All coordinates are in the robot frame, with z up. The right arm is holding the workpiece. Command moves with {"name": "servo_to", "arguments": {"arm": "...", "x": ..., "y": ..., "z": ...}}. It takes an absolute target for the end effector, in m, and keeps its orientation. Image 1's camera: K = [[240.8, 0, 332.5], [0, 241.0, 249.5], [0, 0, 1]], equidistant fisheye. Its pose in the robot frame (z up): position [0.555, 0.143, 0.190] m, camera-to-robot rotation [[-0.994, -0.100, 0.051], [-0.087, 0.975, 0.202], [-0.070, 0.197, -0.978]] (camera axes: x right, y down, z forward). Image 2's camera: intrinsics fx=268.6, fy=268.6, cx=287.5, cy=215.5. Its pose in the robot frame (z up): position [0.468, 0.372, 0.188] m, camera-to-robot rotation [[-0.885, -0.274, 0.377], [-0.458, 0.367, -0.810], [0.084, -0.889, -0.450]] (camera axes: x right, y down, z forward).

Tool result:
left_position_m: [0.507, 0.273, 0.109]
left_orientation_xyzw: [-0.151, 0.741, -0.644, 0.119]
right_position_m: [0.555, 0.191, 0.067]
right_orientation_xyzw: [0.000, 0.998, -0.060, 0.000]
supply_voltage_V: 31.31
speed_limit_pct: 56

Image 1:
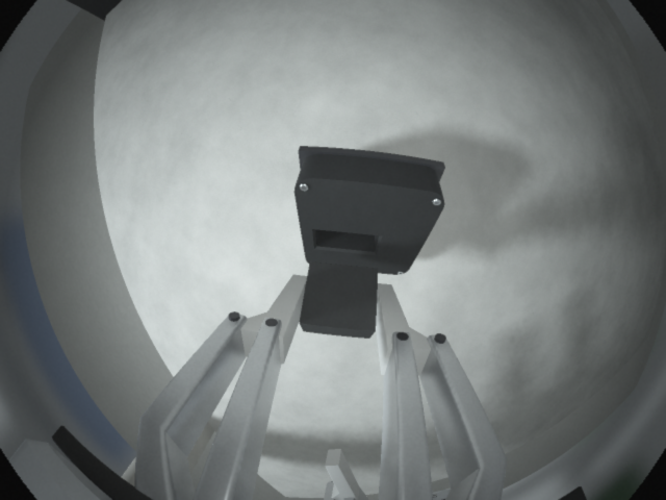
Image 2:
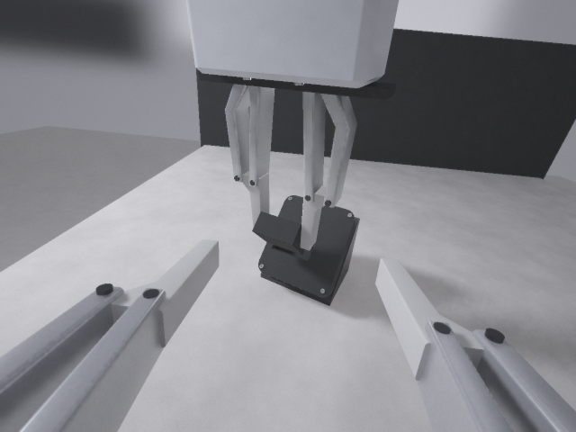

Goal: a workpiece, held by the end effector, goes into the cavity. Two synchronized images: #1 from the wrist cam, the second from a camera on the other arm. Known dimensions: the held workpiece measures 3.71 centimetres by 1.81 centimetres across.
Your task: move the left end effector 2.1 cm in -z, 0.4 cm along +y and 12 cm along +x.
{"name": "servo_to", "arguments": {"arm": "left", "x": 0.627, "y": 0.277, "z": 0.088}}

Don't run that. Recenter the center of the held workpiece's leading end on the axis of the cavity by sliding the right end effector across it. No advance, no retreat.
{"name": "servo_to", "arguments": {"arm": "right", "x": 0.555, "y": 0.191, "z": 0.067}}
